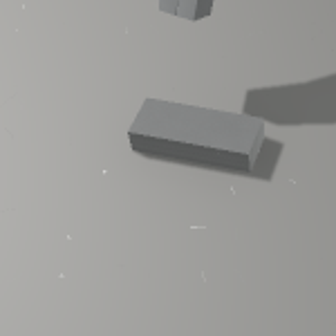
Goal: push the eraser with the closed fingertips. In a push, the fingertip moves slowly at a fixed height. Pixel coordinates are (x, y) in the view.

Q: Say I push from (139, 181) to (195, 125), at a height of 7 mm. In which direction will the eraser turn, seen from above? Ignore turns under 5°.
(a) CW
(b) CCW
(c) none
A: a
